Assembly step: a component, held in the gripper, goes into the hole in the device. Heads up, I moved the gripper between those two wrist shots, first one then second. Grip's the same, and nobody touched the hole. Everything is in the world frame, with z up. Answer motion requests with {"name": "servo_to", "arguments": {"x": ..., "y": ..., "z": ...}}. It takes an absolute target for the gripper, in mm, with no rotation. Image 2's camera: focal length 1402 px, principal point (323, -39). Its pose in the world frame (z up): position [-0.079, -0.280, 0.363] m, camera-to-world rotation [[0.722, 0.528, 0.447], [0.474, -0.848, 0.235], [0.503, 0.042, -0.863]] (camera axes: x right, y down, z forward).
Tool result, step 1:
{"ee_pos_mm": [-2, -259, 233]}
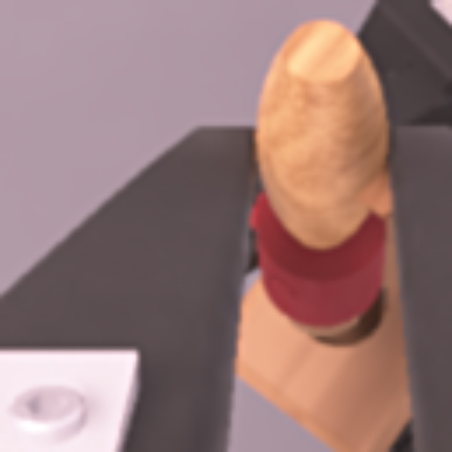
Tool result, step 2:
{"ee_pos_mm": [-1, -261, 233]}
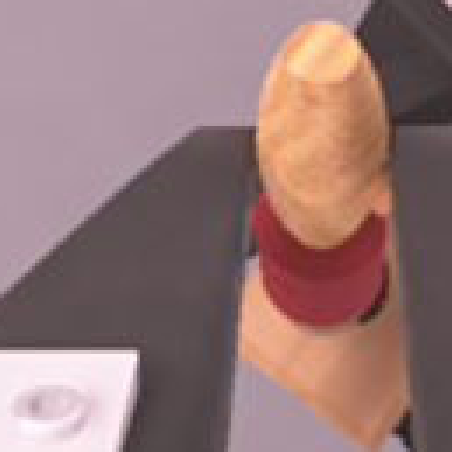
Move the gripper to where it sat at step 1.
{"name": "servo_to", "arguments": {"x": -2, "y": -259, "z": 233}}
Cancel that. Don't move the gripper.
{"name": "servo_to", "arguments": {"x": -1, "y": -261, "z": 233}}
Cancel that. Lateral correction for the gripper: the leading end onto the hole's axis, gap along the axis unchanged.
{"name": "servo_to", "arguments": {"x": 0, "y": -258, "z": 234}}
